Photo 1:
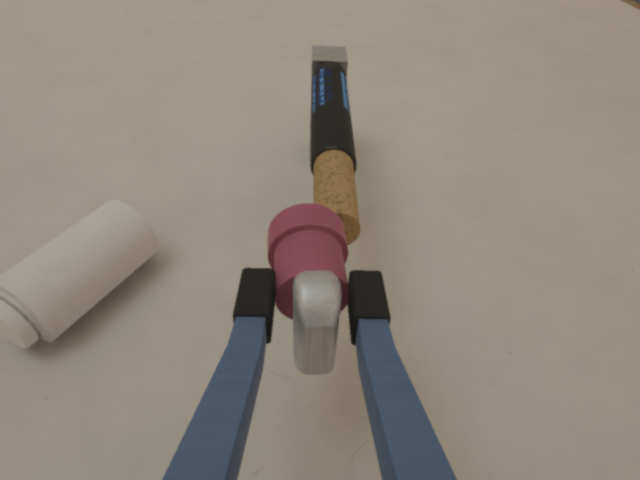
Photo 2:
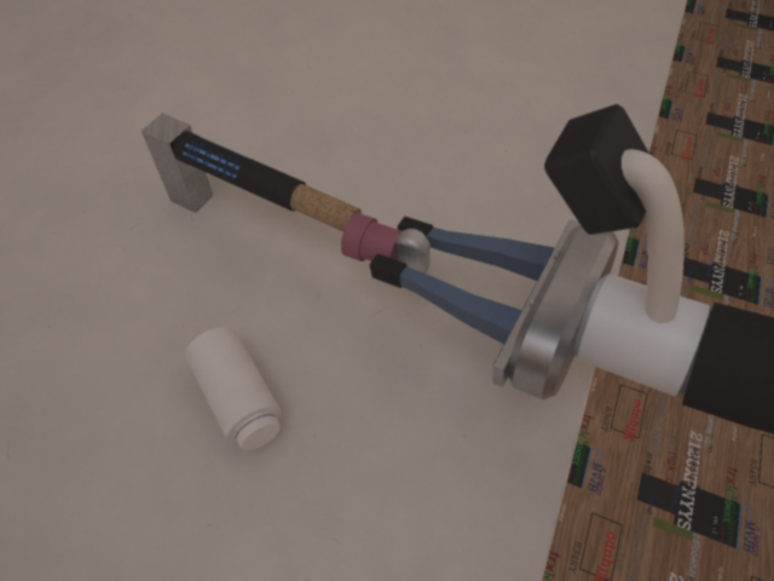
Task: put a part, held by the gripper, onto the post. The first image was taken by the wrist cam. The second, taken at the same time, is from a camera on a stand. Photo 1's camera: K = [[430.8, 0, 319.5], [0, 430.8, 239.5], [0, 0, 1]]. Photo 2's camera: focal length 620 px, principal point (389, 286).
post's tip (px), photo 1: (336, 230)
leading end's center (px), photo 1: (306, 233)
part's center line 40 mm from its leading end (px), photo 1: (315, 323)
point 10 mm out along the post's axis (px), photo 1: (337, 249)
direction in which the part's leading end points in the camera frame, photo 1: [-0.09, -0.66, 0.75]
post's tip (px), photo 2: (354, 221)
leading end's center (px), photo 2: (351, 234)
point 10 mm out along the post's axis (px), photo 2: (368, 227)
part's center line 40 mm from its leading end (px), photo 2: (411, 254)
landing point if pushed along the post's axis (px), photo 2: (344, 231)
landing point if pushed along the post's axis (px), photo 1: (306, 224)
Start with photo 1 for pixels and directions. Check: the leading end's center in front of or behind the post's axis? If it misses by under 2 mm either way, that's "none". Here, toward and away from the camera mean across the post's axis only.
in front
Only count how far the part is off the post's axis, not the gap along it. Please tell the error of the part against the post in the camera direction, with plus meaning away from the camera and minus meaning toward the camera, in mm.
-3.3 mm
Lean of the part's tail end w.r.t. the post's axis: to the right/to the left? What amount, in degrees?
right, 4.9 degrees
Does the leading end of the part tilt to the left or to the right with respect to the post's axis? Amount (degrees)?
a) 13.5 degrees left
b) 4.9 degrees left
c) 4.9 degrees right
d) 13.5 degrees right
b
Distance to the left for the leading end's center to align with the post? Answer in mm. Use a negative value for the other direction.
-11.2
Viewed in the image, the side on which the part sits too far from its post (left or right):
Left
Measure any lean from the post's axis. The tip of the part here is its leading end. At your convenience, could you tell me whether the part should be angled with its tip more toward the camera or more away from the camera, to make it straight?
Toward
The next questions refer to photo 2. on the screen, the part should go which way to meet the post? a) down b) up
b
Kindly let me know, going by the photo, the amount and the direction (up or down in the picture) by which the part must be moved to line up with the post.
Up, 7.9 mm
